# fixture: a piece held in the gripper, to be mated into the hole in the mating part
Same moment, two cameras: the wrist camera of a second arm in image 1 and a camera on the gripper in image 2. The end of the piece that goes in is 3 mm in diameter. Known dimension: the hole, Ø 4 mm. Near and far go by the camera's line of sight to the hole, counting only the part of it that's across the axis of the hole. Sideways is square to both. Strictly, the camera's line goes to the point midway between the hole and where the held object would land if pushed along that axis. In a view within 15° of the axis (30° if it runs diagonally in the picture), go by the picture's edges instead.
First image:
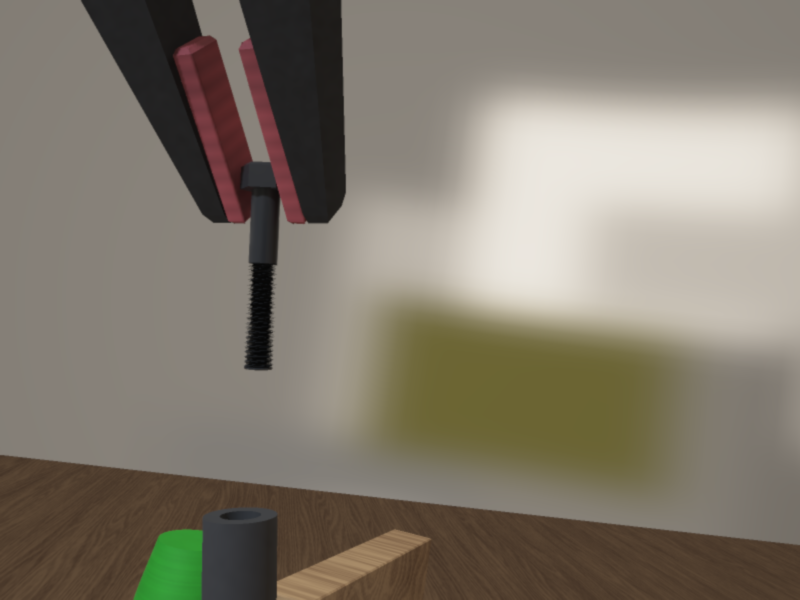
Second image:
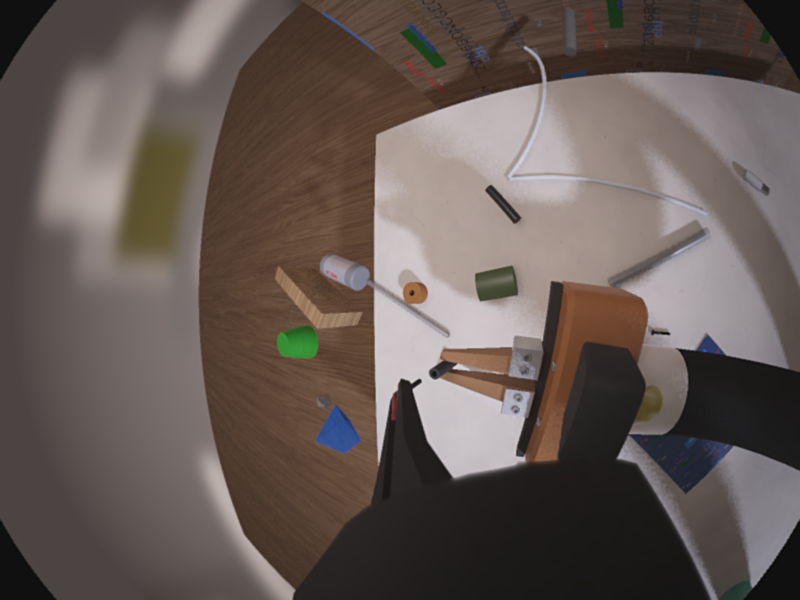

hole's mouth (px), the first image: (240, 515)
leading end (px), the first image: (258, 368)
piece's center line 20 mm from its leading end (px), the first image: (267, 170)
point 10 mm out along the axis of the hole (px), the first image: (241, 413)
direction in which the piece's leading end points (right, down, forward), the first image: [-0.05, 1.00, 0.00]
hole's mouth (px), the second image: (434, 373)
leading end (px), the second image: (419, 380)
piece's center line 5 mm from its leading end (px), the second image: (415, 384)
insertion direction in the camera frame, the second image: [0.60, -0.15, 0.78]
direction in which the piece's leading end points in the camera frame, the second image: [0.54, -0.11, 0.83]
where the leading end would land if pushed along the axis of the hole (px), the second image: (434, 371)
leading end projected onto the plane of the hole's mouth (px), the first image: (256, 514)
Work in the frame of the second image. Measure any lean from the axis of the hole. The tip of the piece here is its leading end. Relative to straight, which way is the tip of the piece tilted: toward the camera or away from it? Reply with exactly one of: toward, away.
away
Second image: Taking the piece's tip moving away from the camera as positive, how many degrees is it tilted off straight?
5°
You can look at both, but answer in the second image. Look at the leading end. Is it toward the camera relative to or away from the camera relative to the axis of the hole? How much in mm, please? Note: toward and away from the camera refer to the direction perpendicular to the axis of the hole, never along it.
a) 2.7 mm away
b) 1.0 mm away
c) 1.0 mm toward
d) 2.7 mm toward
c
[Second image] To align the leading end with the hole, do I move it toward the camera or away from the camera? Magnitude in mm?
away, 1.0 mm
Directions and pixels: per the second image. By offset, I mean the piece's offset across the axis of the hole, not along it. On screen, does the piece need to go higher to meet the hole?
No
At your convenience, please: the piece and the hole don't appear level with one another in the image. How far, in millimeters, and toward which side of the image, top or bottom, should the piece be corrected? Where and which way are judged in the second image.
Toward the bottom, 1.2 mm
